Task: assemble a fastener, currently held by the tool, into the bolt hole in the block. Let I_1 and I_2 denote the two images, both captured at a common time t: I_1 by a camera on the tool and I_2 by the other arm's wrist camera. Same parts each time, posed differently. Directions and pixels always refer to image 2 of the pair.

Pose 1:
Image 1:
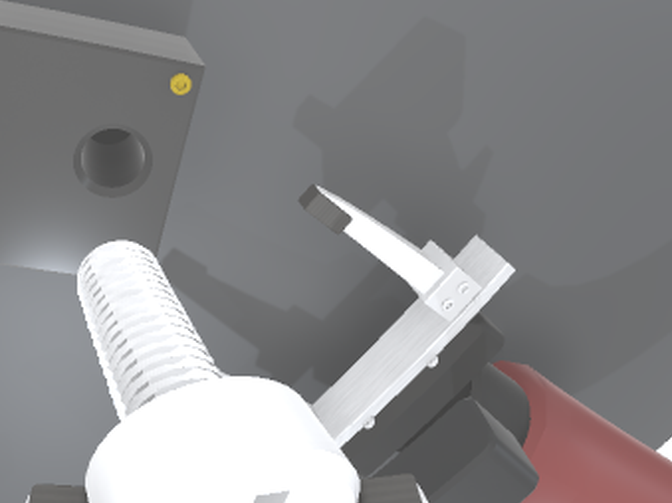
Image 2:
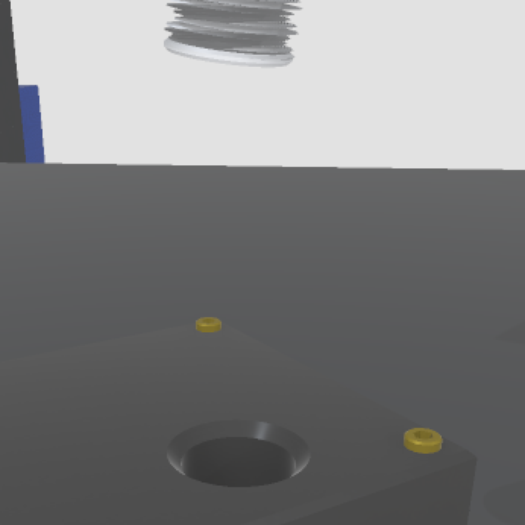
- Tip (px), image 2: (227, 56)
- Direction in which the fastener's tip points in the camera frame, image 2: [-0.10, 0.85, 0.51]

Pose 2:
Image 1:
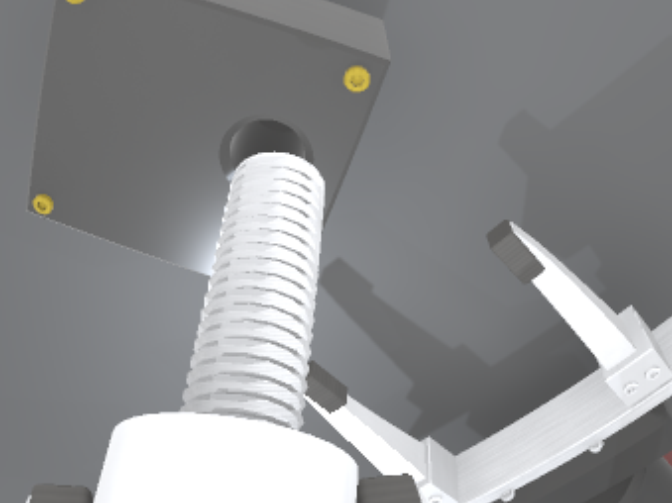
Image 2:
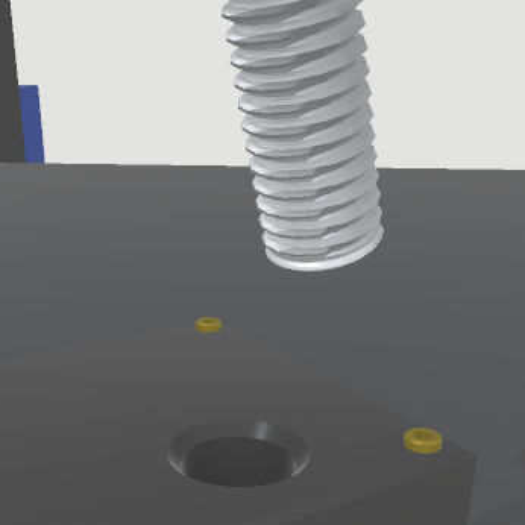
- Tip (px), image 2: (323, 243)
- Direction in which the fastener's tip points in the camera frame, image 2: [0.22, 0.77, 0.59]

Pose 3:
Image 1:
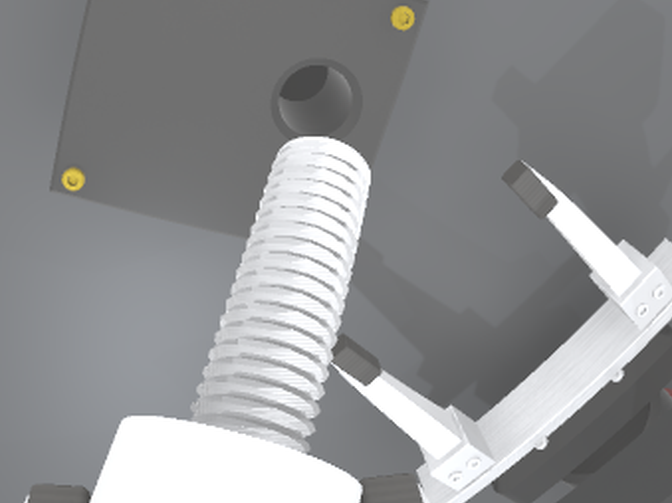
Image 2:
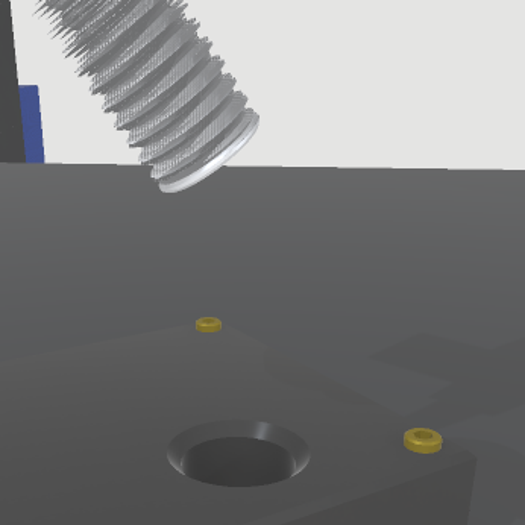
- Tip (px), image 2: (210, 156)
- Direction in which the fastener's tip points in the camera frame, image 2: [0.58, 0.69, 0.44]

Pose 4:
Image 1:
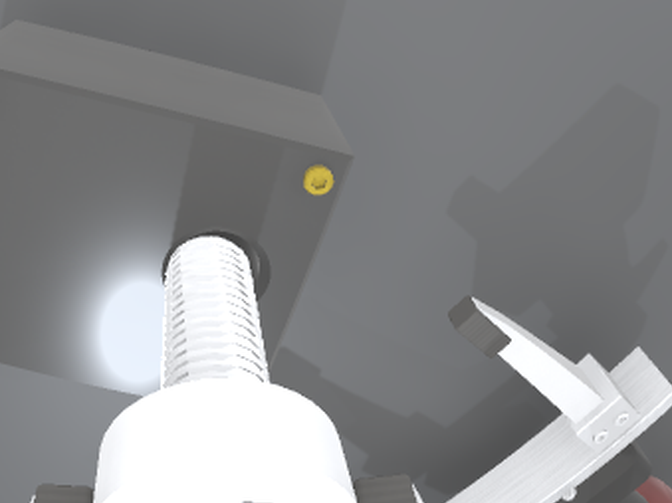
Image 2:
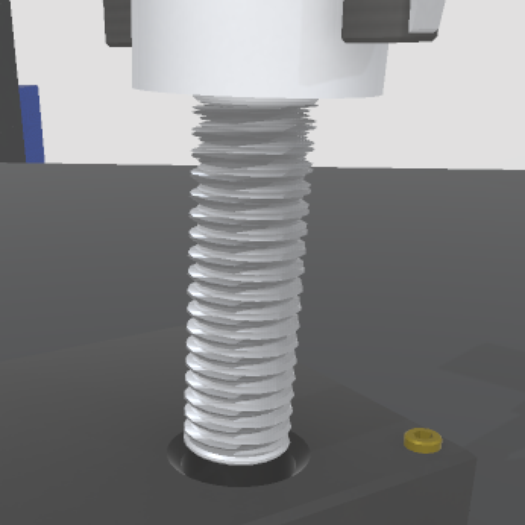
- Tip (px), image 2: (235, 441)
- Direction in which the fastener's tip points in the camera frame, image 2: [-0.02, 0.91, 0.42]

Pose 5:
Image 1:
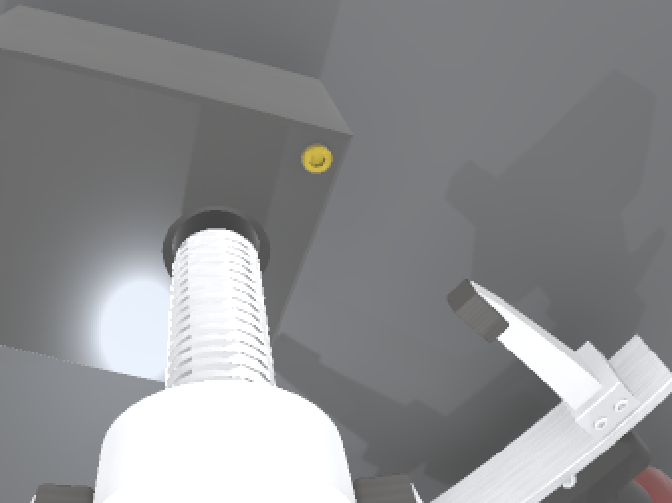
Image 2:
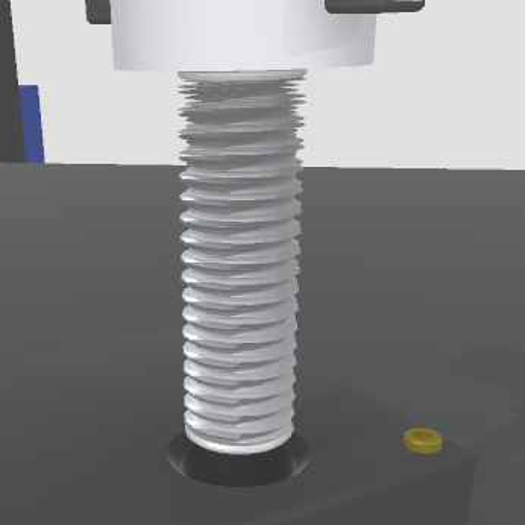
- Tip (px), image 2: (238, 430)
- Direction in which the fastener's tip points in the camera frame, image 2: [0.02, 0.91, 0.42]

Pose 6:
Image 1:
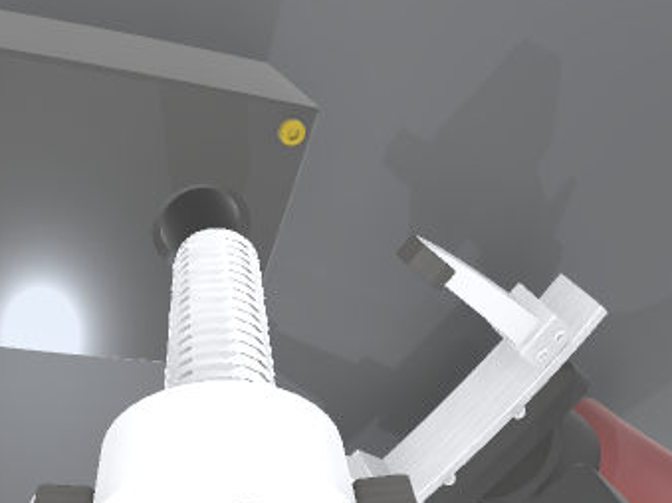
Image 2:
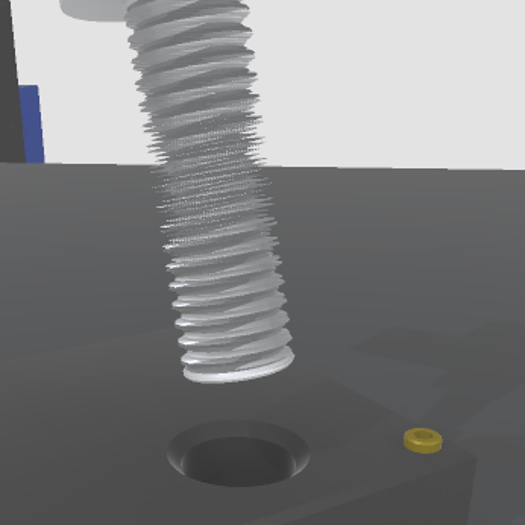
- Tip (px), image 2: (238, 368)
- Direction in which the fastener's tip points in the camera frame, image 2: [0.16, 0.95, 0.26]
